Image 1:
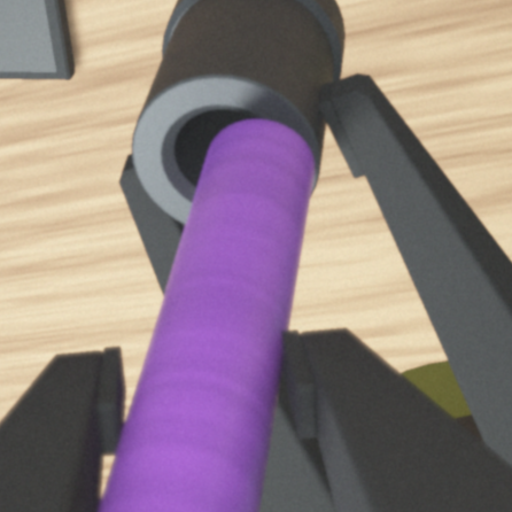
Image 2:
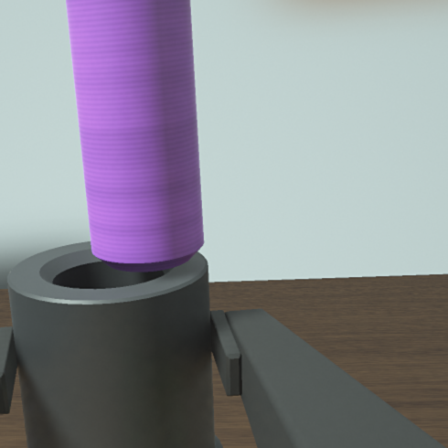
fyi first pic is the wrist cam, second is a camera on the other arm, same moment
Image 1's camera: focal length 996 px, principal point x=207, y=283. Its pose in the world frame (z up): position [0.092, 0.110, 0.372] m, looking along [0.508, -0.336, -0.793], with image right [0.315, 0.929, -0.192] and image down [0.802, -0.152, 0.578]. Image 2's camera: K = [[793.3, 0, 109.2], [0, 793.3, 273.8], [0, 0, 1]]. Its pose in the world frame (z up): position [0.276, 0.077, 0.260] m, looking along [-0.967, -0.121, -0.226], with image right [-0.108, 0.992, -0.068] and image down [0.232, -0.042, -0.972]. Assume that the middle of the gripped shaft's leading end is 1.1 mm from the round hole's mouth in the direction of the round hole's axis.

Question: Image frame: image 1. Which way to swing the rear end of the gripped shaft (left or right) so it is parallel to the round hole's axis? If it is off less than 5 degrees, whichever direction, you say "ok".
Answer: ok

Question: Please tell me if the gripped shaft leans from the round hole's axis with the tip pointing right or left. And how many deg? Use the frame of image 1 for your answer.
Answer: 1 degree right

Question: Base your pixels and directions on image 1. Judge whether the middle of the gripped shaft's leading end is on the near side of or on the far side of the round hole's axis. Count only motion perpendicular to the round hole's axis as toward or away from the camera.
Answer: near side

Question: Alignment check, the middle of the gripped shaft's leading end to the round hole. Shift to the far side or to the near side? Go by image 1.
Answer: far side

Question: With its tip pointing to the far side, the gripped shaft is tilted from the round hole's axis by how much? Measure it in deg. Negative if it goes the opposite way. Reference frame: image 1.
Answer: -1
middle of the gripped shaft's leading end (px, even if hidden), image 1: x=262, y=158
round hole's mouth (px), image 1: x=224, y=161
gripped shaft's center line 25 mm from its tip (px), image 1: x=238, y=260
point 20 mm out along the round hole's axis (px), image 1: x=204, y=238
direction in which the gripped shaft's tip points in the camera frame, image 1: [0.17, -0.66, 0.73]
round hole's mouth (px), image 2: x=107, y=266
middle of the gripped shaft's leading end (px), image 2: x=148, y=258
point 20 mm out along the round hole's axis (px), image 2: x=96, y=135
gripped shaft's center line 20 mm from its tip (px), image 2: x=138, y=125
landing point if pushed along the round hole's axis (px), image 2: x=149, y=264
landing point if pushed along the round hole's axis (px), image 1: x=263, y=154
